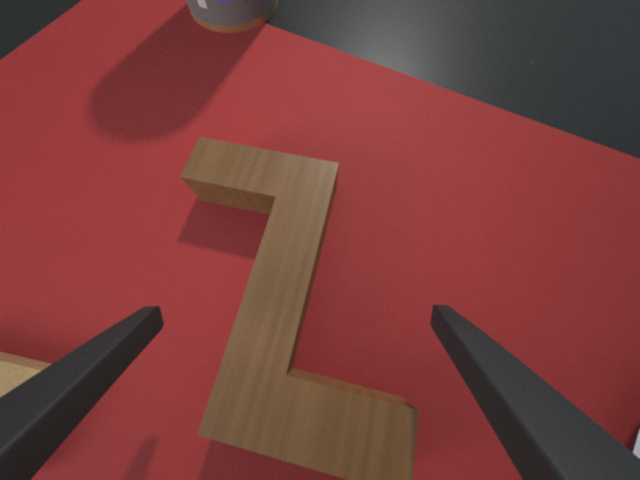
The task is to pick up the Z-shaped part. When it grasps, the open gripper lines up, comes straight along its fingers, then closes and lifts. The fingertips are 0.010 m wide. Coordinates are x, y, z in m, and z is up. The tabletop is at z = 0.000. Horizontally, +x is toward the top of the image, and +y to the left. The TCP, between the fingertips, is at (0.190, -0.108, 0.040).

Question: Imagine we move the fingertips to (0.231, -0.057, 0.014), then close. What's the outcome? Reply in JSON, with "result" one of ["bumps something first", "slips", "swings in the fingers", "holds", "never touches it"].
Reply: {"result": "bumps something first"}

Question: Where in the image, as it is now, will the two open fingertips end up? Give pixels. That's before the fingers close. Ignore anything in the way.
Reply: (111, 237) and (300, 235)

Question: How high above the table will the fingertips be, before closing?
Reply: 0.014 m
